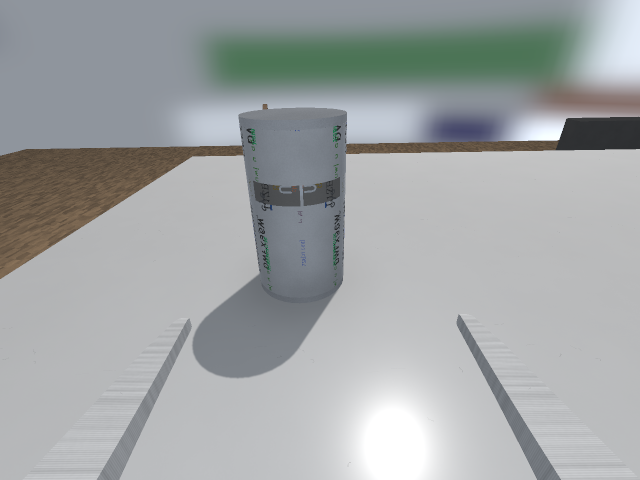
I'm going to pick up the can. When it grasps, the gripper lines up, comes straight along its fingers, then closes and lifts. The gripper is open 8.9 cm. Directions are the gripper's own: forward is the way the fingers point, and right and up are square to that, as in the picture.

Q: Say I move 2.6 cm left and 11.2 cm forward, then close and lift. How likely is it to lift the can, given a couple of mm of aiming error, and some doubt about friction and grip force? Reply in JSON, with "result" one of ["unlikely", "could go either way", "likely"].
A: {"result": "could go either way"}

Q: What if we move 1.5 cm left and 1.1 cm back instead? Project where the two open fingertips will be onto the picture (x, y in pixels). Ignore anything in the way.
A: [128, 347] and [420, 343]

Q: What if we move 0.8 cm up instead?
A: [184, 302] and [462, 298]
